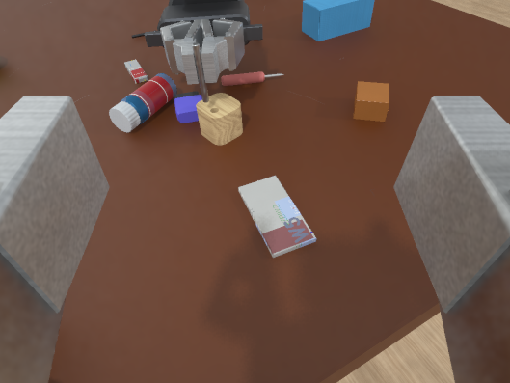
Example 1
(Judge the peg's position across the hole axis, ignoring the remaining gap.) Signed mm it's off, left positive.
6 mm
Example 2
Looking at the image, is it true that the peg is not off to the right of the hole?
Yes
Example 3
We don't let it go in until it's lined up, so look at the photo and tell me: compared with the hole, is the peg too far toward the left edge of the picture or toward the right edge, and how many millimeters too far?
Toward the left edge, 6 mm
